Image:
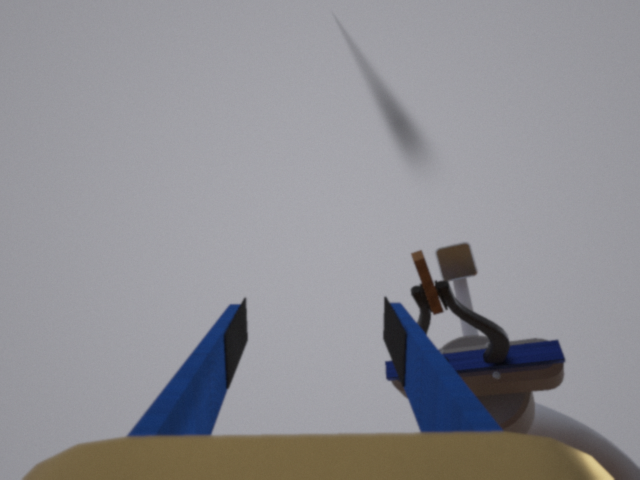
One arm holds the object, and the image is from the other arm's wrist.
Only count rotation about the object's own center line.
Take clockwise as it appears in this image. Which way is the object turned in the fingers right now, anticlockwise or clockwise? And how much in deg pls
anticlockwise, 10 degrees

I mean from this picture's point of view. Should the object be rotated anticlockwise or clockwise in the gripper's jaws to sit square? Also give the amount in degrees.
clockwise, 10 degrees
